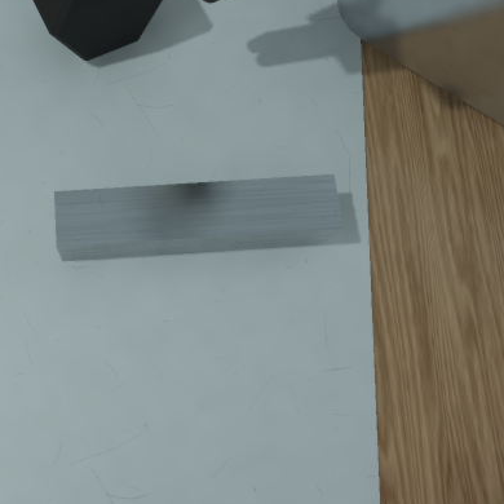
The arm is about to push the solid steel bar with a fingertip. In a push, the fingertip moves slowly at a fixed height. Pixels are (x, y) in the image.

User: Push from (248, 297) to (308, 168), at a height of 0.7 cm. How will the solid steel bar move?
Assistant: It slides, and turns counterclockwise by about 30° (seen from above).
